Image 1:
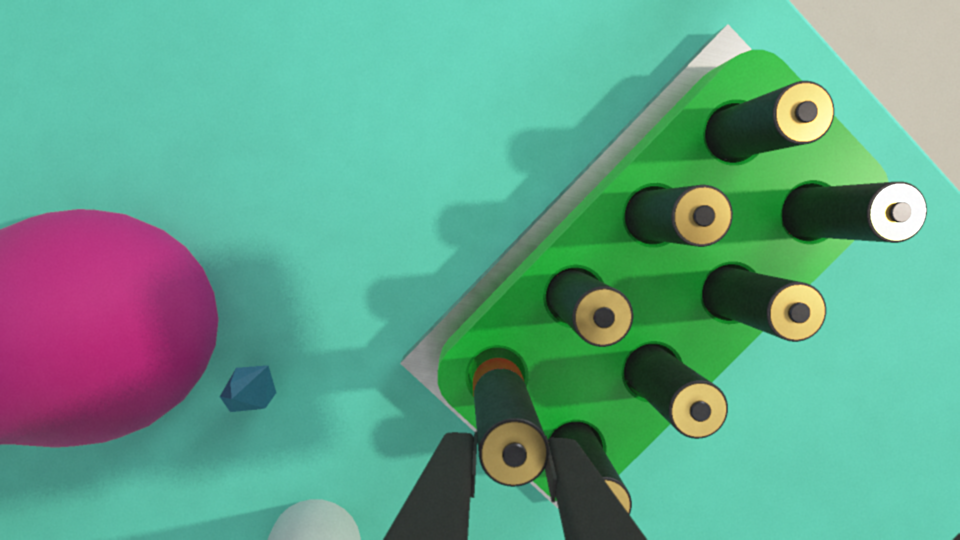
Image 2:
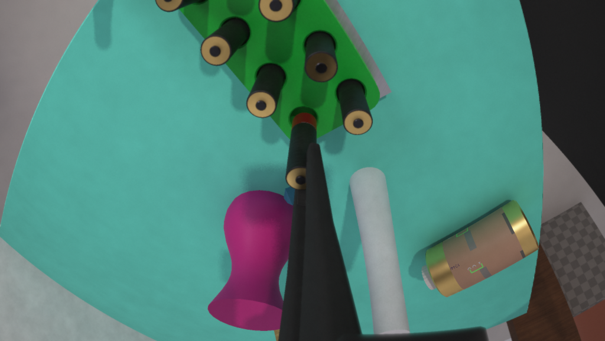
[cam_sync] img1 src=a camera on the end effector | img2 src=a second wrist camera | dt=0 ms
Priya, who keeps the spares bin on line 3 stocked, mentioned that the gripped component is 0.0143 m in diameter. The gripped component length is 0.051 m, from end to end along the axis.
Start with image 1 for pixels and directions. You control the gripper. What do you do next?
It's lined up and straight, so push it straight in.
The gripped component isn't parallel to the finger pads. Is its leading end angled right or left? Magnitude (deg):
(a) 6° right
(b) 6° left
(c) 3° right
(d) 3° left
d
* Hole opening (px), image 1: (497, 376)
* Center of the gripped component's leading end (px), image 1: (497, 382)
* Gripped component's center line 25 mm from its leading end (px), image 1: (504, 411)
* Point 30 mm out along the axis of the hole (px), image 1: (504, 411)
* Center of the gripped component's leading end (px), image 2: (304, 123)
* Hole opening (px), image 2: (303, 119)
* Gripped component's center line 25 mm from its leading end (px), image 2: (303, 147)
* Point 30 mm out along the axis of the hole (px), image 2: (301, 148)
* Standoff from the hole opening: 3.6 mm
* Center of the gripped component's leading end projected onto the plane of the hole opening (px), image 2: (304, 120)
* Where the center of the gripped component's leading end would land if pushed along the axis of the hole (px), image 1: (496, 378)
